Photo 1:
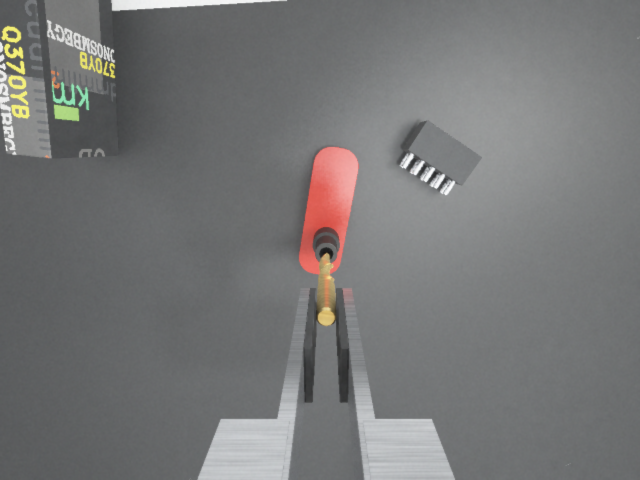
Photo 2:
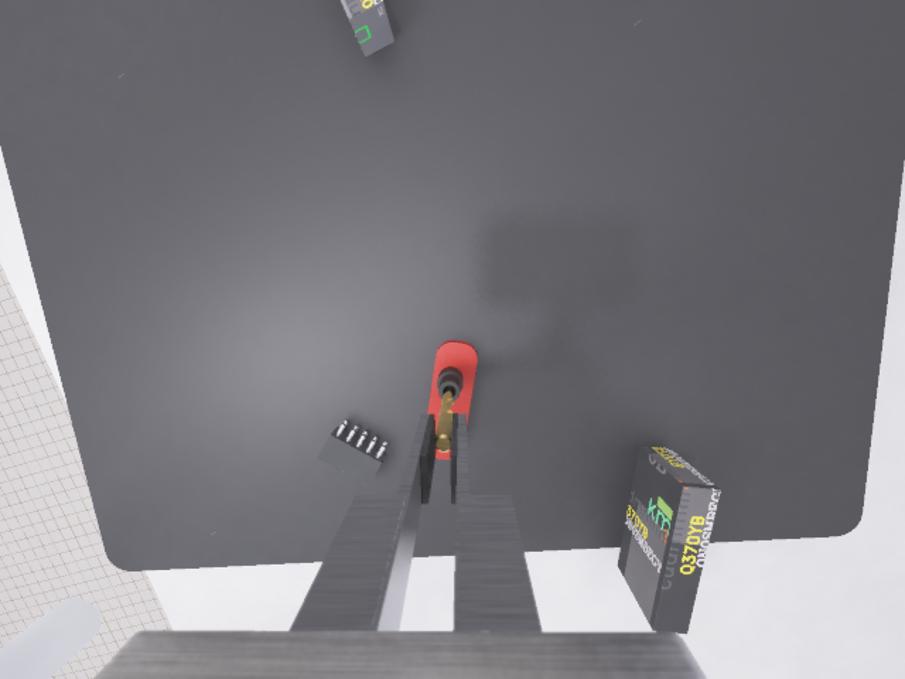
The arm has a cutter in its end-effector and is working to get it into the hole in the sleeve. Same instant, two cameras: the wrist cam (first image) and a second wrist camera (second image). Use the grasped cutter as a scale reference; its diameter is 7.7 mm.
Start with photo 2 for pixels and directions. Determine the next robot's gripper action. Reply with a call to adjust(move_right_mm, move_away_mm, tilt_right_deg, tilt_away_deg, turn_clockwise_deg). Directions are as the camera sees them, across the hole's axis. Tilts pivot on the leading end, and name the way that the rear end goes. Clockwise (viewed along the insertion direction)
adjust(0.0, 0.0, 0, 0, 0)
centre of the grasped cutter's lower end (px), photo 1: (326, 259)
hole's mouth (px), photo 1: (326, 253)
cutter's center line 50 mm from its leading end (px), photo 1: (326, 298)
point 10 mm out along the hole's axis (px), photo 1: (326, 259)
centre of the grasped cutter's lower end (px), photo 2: (448, 397)
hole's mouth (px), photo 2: (449, 391)
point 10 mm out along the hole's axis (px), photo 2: (448, 396)
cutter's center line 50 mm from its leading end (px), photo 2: (445, 429)
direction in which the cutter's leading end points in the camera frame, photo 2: [0.03, -0.18, 0.98]
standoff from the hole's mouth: 10.7 mm
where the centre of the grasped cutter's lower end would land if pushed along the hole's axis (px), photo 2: (449, 391)
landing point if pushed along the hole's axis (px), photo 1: (326, 253)
